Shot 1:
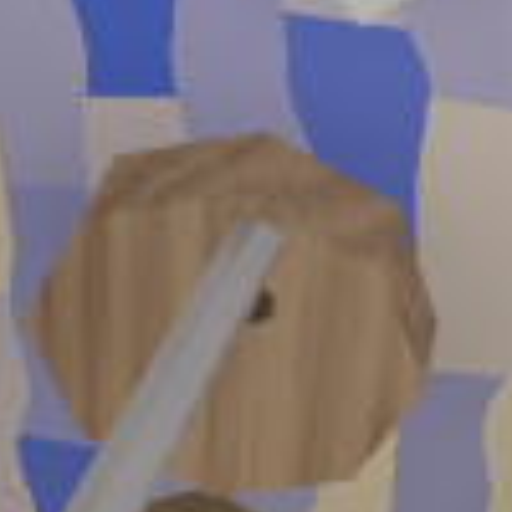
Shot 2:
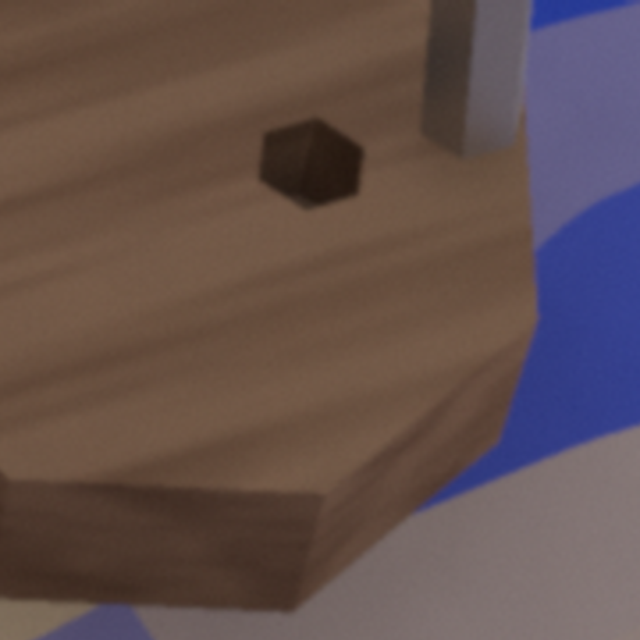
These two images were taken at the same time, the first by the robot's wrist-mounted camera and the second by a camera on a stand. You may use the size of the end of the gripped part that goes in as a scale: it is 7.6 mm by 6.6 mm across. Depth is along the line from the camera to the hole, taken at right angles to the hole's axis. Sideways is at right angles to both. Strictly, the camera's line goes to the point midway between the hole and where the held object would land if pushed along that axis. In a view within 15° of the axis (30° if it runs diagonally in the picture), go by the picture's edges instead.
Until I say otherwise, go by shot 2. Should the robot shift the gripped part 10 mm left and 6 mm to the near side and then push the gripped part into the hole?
No. Tilt the gripped part's rear end 7° right and 3° to the near side, pivoting on its tip. Roll it 4° counterclockwise, as seen from its rear end. Then make that move, and guide it straight in.
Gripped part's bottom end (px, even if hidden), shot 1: (258, 237)
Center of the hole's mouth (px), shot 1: (247, 302)
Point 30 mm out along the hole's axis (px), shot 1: (188, 464)
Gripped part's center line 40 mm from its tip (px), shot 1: (130, 467)
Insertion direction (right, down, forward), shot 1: [0.05, -0.54, 0.84]
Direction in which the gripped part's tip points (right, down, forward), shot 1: [0.18, -0.57, 0.80]
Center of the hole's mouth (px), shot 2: (311, 163)
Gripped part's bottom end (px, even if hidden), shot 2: (470, 123)
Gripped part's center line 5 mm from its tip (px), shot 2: (474, 75)
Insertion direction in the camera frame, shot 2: [-0.03, 0.48, 0.88]
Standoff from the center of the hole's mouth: 1 mm
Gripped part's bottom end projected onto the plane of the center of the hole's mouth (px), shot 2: (468, 128)
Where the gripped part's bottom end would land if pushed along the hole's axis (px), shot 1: (259, 234)
